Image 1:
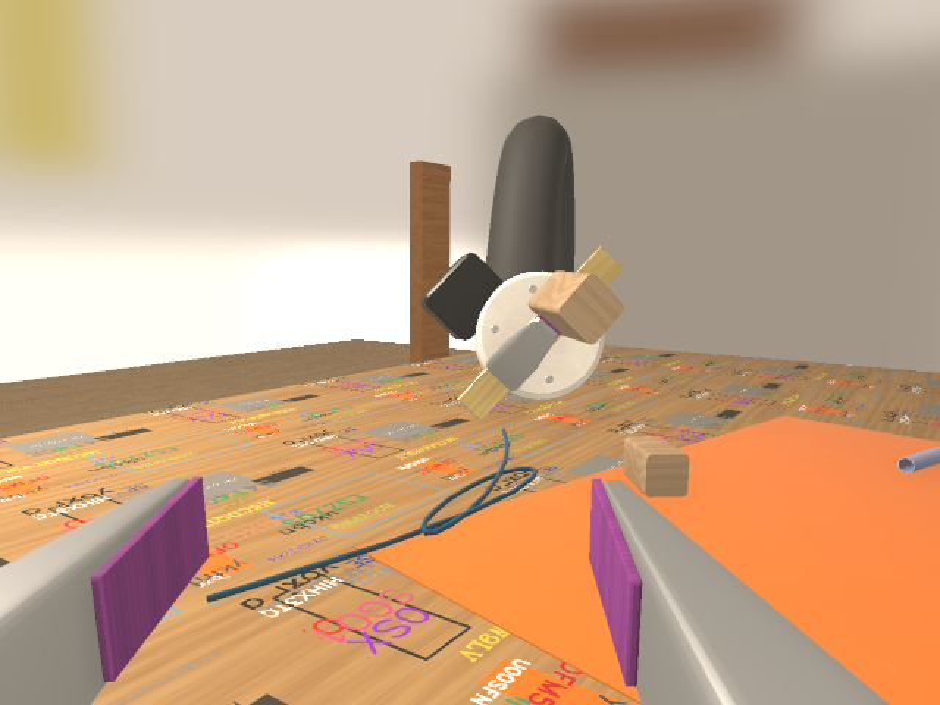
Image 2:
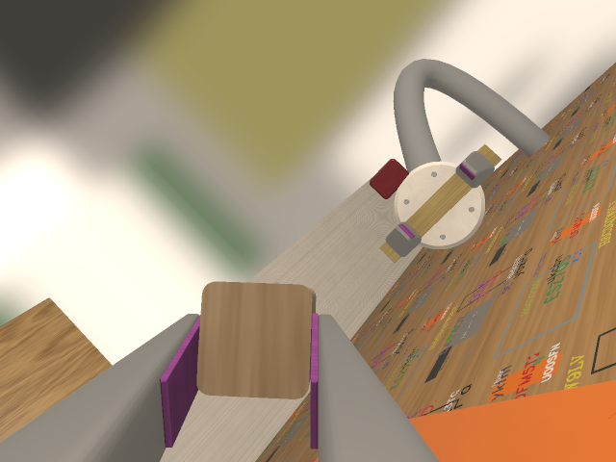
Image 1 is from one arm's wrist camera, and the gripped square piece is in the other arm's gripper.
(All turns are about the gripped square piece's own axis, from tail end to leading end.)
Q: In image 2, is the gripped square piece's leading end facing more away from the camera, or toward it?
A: Away
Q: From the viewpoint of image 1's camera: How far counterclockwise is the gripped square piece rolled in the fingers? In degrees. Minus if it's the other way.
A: +2
